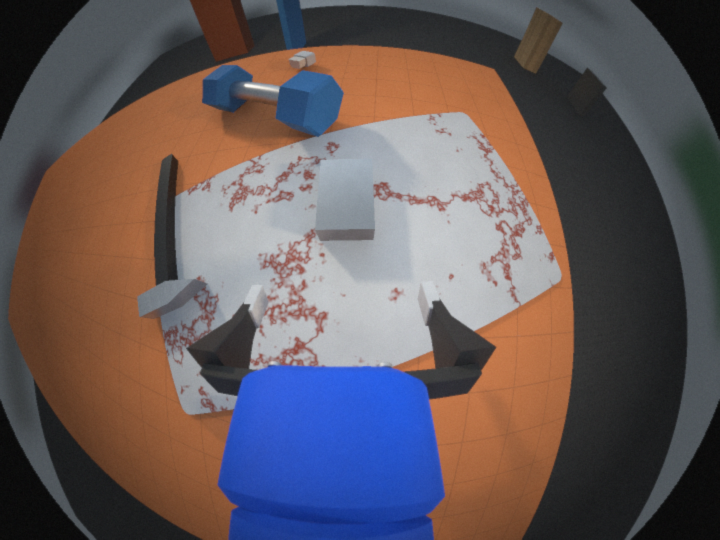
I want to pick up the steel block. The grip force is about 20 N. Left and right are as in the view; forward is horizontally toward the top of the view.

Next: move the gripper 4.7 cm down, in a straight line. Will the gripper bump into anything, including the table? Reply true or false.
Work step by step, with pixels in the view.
Path of the gripper's tip: (340, 293) to (345, 303)
Height above the table: 4.6 cm to -0.1 cm
After 4.2 cm, a finger hits the table at (412, 307).
Answer: true
